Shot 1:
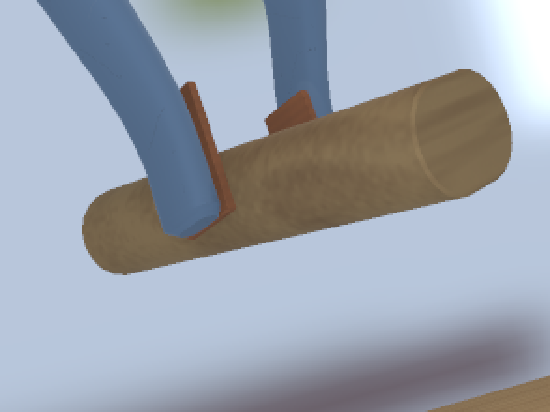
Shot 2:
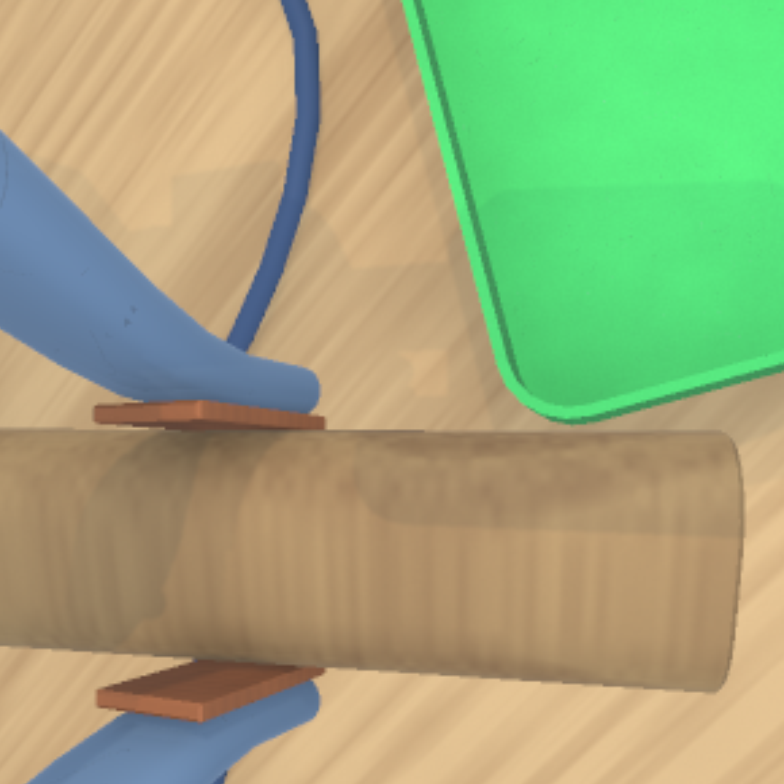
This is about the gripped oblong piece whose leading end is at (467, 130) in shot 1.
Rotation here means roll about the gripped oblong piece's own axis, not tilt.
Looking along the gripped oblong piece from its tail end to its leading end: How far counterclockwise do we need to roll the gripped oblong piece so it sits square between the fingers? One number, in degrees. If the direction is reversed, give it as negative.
15

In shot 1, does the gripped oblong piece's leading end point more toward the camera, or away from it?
toward

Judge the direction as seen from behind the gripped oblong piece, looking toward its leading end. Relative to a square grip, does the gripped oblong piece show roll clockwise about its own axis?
yes
